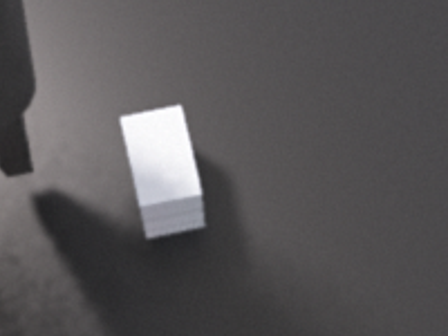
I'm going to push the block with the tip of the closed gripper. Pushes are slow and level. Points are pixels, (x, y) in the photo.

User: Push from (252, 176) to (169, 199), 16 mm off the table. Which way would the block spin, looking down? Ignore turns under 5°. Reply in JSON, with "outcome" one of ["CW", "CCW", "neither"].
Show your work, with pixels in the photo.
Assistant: In the photo, it goes mostly left.
The center of mass is at (163, 172).
The push's line passes below the center of mass.
Pushing left, below the center of mass, turns it clockwise.
Answer: {"outcome": "CW"}
